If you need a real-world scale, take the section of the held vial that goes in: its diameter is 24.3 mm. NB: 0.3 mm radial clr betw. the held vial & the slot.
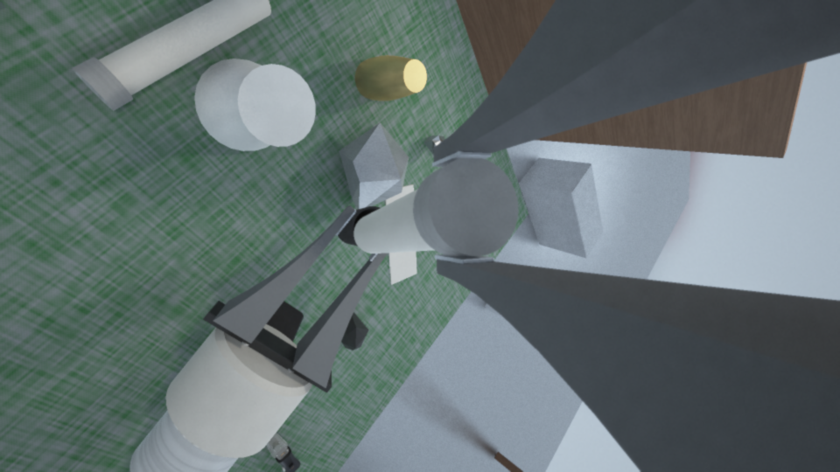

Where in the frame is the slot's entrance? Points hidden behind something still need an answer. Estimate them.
(372, 227)
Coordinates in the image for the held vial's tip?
(373, 234)
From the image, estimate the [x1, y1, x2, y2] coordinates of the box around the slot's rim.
[353, 208, 391, 246]
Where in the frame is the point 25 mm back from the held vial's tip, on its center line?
(383, 231)
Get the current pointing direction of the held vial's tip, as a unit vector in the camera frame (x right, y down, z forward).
[-0.34, 0.08, 0.94]
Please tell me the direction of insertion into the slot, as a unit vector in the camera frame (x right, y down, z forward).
[-0.35, 0.01, 0.94]
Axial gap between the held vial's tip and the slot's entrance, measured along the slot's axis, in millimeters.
Can't tell exactly when looking along the axis: about 0 to 21 mm. A look from the side would settle it.
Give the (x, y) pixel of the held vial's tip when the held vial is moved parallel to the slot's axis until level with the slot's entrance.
(369, 233)
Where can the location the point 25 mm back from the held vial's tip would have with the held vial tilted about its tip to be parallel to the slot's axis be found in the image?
(383, 234)
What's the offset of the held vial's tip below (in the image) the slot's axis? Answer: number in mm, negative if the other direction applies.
4.1
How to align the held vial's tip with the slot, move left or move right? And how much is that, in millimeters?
2.3 mm right
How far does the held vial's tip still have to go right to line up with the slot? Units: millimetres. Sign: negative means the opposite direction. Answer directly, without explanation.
2.3
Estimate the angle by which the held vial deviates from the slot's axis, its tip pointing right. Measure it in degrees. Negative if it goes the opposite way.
0
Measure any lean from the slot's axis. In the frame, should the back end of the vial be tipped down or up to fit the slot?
down
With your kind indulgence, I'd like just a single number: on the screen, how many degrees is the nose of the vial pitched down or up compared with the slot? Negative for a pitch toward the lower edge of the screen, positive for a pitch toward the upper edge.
-4°
